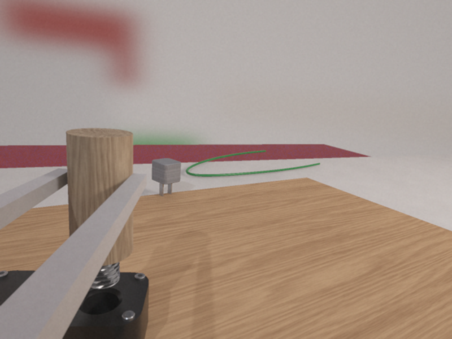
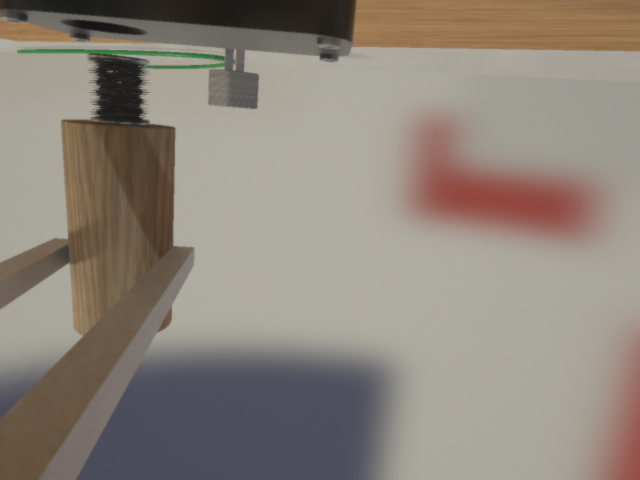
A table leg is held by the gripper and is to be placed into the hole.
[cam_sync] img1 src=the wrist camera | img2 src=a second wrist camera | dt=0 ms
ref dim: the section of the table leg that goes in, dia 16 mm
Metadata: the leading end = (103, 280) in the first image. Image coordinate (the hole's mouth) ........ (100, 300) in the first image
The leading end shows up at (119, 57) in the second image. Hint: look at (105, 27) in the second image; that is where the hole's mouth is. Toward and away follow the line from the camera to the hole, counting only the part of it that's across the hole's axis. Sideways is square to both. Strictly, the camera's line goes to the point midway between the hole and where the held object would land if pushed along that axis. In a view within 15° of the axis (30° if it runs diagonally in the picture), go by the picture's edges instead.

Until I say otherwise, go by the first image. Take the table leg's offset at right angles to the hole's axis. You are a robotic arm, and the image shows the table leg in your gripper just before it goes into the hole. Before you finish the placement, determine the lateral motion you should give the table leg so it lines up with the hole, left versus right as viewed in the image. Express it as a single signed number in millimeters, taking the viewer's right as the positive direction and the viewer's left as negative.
-1.3 mm
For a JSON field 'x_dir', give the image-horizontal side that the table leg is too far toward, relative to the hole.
right
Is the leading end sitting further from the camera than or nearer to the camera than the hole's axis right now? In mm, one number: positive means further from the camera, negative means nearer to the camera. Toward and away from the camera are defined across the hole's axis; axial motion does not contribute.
6.4
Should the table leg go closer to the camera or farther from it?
Closer
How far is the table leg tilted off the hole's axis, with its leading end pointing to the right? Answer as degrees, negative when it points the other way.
-0.1
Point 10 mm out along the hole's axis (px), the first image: (100, 282)
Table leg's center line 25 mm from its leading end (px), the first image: (102, 235)
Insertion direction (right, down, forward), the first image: [-0.08, 0.97, 0.25]
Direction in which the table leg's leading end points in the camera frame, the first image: [-0.08, 0.97, 0.25]
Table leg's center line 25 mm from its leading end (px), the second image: (121, 153)
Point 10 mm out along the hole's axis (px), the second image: (106, 70)
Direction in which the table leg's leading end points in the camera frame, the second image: [0.08, -0.96, -0.25]
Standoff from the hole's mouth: 6.2 mm
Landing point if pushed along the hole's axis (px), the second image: (118, 32)
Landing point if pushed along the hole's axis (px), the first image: (103, 291)
